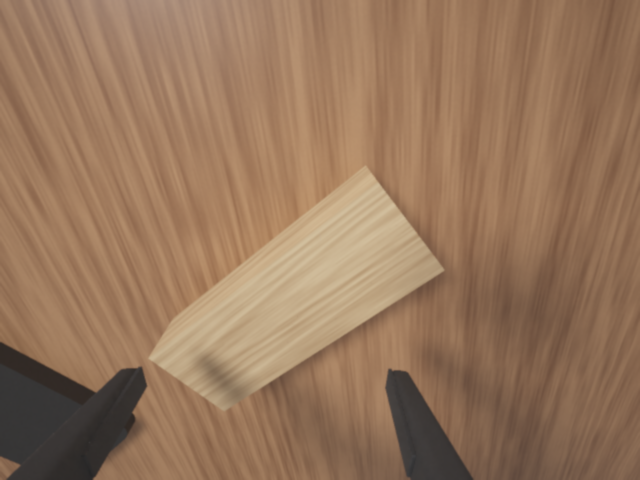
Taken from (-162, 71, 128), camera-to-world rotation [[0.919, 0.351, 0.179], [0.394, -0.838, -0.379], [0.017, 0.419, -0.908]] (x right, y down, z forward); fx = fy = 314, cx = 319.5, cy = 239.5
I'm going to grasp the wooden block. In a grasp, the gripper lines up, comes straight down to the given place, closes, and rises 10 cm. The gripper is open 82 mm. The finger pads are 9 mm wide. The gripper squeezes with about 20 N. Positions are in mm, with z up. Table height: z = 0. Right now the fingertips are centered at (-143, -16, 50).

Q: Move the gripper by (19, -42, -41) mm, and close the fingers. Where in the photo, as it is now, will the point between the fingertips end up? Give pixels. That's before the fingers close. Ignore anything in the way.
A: (286, 376)

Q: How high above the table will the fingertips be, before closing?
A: 9 mm

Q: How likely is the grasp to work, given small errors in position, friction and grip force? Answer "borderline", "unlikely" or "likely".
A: unlikely
